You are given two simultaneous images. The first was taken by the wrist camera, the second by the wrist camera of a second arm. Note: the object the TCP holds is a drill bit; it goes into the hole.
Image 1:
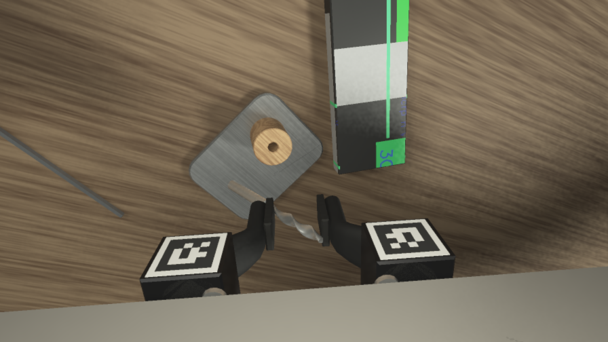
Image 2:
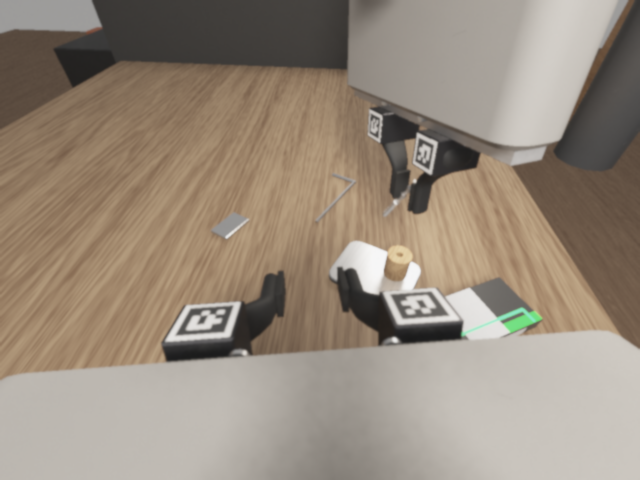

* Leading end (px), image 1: (231, 184)
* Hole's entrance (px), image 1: (273, 147)
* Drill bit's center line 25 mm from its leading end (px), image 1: (269, 207)
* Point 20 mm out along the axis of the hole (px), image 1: (279, 162)
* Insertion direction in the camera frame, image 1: [-0.21, -0.37, 0.91]
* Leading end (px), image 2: (384, 214)
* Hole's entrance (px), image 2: (399, 254)
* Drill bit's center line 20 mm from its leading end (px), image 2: (394, 203)
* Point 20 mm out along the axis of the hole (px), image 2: (405, 234)
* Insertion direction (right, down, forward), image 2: [-0.01, 0.71, 0.70]
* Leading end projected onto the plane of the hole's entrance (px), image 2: (379, 237)
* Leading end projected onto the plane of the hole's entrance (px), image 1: (230, 163)

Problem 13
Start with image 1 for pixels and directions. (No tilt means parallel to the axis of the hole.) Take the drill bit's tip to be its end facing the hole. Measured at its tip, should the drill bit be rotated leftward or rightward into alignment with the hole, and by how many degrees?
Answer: Rightward, 30°

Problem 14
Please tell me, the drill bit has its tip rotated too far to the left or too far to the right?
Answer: Too far to the left.

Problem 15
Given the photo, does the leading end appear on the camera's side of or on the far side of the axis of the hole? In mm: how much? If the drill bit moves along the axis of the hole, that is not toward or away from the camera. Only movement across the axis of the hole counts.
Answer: 3.2 mm to the far side

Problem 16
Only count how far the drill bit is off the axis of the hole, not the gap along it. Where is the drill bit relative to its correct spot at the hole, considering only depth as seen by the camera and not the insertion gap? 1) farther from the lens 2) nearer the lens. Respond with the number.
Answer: 1

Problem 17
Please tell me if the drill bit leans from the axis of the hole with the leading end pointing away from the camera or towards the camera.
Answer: Towards

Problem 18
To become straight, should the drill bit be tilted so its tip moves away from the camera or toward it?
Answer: It should be tilted so its tip moves away from the camera.

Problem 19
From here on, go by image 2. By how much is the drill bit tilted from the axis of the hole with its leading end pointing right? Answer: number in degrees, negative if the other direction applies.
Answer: -16

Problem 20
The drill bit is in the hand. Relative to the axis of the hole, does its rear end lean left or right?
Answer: Right
